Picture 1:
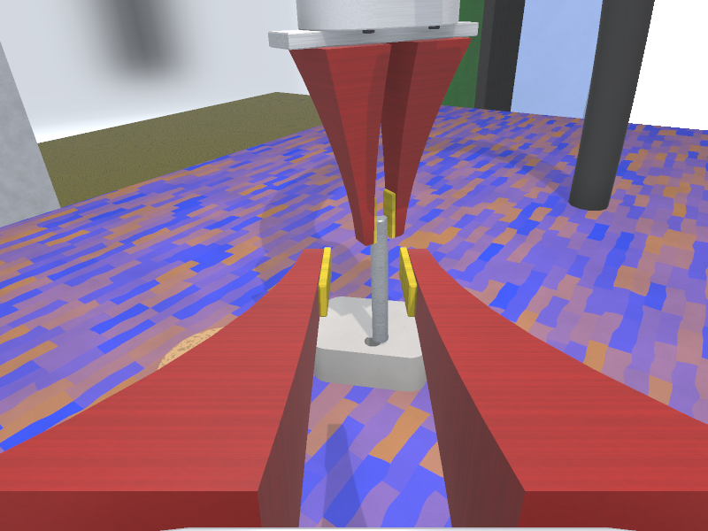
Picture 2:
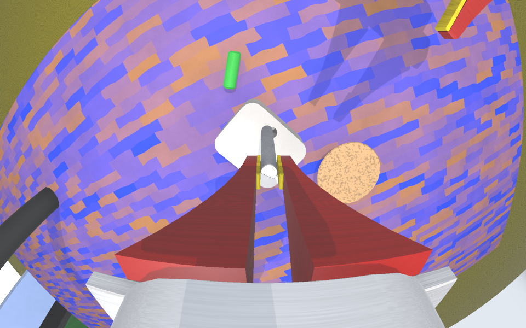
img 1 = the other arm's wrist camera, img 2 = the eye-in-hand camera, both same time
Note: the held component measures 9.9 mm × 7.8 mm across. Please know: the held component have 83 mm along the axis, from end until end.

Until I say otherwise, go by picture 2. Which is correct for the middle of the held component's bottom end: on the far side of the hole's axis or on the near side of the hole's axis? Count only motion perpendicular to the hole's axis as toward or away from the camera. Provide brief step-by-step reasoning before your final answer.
Picture 2: tip at (266, 130), hole at (271, 132)
Picture 1: tip at (380, 338), hole at (372, 341)
Let g be the gap along the axis, d the offset away from picture 2's camera, and s the offset to the right in picture 2
s ≈ -3.7 mm
In picture 2 it looks -2.4 mm out along the axis: 0.28 g + 0.96 d + 0.03 s = -2.4
In picture 1 it looks 1.6 mm out along the axis: 0.78 g + 0.49 d - 0.39 s = 1.6
Solving: g = 2.1 mm, d = -3.0 mm
So: Near side
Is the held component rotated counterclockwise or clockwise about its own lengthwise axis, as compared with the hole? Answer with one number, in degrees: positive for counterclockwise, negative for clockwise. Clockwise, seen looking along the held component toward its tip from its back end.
16
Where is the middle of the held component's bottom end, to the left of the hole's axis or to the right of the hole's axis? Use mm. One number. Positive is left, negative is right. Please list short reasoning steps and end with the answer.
Tip at (266, 130), hole at (271, 132)
Gap along the axis ≈ 2.0 mm
Pushed straight in, it lands at (266, 129)
Its miss has a component of 4.1 px left
Scale that way ≈ 1.1 px/mm
Offset = 4.1 / 1.1 = 3.7 mm
So: 3.7
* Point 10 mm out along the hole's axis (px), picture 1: (372, 328)
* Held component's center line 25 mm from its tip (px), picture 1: (379, 305)
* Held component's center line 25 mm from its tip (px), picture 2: (267, 139)
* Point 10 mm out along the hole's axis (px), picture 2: (271, 135)
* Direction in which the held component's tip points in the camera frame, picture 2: [0.00, -0.42, 0.91]
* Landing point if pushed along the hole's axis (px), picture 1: (380, 341)
